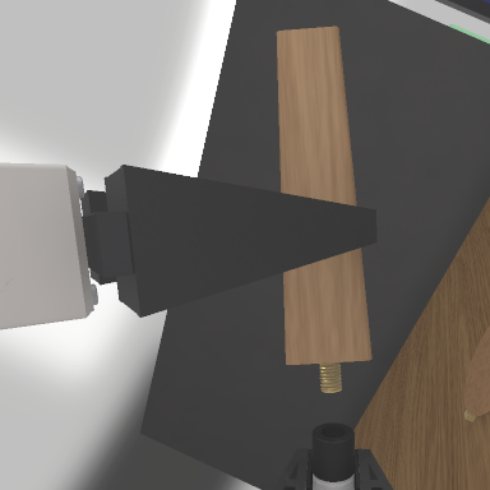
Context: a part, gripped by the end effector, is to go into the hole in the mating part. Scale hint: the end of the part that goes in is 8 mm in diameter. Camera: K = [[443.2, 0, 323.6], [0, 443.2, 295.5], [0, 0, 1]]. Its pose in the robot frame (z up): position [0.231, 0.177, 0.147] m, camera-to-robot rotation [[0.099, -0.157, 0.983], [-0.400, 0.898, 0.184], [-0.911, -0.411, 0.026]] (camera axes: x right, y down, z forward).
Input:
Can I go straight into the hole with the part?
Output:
Not yet. Tilt the part's back end 3.5° right and 4.6° toward the camera, pivoting on its tip. Move the part 0.5 mm right and 10.0 mm toward the camera. Then push it straight in.
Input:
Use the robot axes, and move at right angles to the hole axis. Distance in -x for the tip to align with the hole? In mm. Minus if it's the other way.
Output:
9.9
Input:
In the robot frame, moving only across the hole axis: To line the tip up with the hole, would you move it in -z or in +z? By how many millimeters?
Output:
1.2 mm -z
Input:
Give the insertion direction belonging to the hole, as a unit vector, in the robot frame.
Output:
[0.00, 0.91, -0.41]
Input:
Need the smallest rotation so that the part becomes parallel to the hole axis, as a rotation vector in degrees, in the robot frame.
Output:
[4, -2, -4]
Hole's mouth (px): (333, 431)
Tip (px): (331, 389)
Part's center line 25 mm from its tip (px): (327, 321)
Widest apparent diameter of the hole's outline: 25 px
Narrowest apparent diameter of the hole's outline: 12 px
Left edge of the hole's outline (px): (320, 431)
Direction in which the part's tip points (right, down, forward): [0.06, 0.99, 0.08]
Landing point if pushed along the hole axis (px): (331, 419)
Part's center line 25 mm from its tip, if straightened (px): (331, 322)
